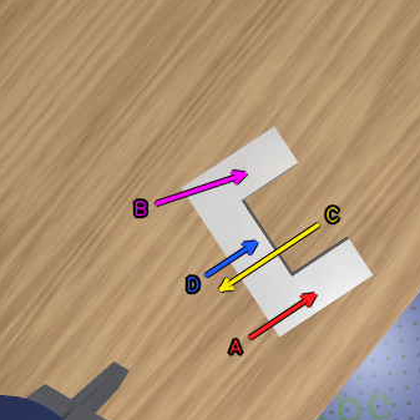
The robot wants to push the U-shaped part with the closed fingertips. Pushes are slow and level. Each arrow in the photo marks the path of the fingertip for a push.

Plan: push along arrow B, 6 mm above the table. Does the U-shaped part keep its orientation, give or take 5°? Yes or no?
No
